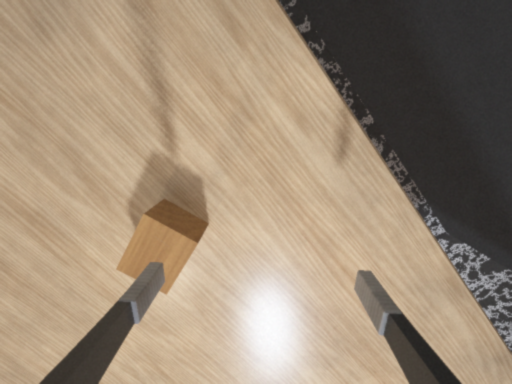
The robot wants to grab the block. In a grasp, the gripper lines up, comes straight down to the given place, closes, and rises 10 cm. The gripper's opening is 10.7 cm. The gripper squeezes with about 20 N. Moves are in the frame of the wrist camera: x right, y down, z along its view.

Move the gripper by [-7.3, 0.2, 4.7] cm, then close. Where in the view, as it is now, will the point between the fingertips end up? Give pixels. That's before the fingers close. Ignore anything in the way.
[164, 255]

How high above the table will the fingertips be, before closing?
0.9 cm

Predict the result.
It's held firmly, and lifts cleanly.

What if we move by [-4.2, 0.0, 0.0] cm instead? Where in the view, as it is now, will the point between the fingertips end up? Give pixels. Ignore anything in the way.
[184, 275]

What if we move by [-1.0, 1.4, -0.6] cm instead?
[240, 306]

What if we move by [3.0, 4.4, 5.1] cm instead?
[295, 307]

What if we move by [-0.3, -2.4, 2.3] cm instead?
[254, 226]

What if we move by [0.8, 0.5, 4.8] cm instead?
[268, 259]

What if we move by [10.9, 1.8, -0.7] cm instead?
[465, 315]

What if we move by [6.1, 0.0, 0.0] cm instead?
[366, 275]
